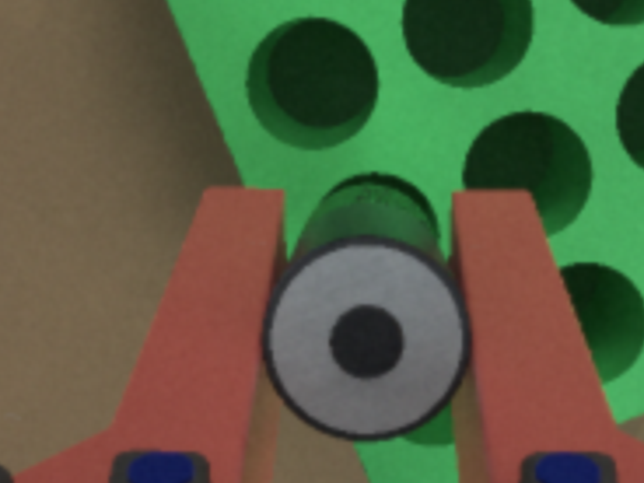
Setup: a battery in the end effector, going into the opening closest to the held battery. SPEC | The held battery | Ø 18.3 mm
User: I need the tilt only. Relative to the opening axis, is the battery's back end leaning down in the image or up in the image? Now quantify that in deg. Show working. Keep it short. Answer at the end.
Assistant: Leading end at (367, 252)
50 mm back along its center line: (367, 312)
If it were straight, that would be at (368, 337)
The difference has a component of 24.8 px up in the image
At about 10.02 px/mm, that's 24.8 / 10.02 = 2.5 mm
Its back end leans asin(2.5 / 50) = 3° that way, so its leading end points down in the image
So: 3° up
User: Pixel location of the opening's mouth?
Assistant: (374, 237)
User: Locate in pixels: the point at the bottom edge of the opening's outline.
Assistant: (375, 301)
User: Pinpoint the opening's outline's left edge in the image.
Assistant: (309, 237)
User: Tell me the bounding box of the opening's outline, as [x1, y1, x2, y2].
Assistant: [309, 172, 440, 301]
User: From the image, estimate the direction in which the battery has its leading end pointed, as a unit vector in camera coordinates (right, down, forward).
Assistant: [-0.04, -0.10, 0.99]
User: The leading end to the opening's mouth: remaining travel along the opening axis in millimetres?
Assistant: Unclear when looking along the axis: roughly 6 to 26 mm. A side view would settle it.
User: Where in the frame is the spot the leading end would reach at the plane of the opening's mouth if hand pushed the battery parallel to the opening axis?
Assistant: (367, 238)
